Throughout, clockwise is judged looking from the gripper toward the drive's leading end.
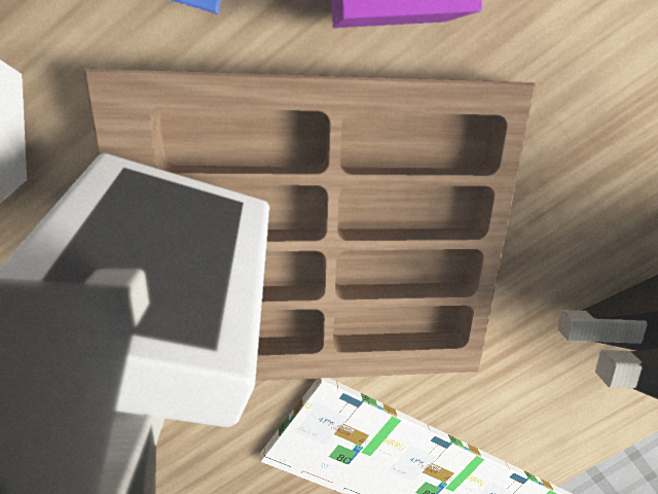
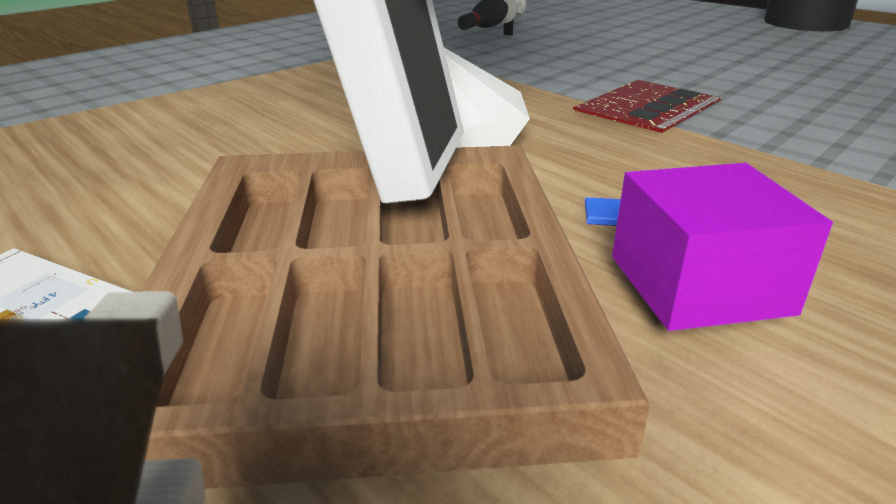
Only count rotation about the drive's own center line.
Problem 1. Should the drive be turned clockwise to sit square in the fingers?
no
